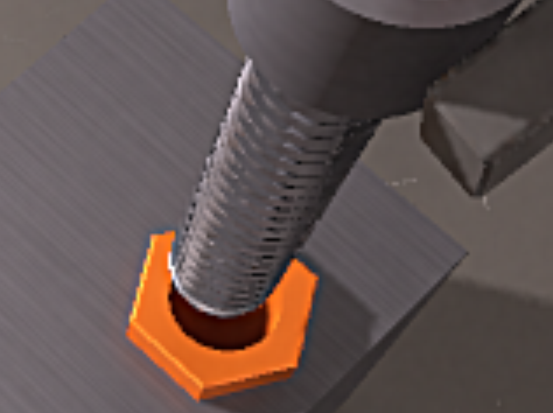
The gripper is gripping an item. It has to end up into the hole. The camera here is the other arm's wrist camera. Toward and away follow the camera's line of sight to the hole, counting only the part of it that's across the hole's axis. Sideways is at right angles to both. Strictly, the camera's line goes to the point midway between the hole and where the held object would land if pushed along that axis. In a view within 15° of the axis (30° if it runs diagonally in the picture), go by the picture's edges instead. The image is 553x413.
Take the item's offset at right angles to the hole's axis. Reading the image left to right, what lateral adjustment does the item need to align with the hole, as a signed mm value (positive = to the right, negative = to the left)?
+2 mm

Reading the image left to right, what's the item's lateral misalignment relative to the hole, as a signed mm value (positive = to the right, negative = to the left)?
-2 mm

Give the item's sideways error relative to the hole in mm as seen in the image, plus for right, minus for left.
-2 mm

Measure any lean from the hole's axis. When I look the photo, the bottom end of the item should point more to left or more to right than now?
right
